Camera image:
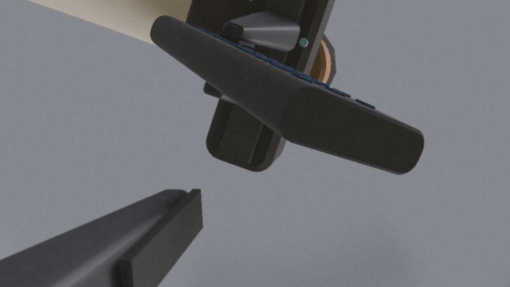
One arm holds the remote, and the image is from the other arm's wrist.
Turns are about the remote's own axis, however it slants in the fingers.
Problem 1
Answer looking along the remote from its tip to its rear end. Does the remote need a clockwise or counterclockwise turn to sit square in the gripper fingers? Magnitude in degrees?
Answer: Counterclockwise, 4.5°
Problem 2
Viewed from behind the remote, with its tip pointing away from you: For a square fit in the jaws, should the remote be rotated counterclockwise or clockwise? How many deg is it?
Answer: Clockwise, 4.5°
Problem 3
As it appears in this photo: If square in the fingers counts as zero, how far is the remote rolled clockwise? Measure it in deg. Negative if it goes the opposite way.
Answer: 4.5
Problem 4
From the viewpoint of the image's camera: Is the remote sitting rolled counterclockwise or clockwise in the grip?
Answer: Clockwise
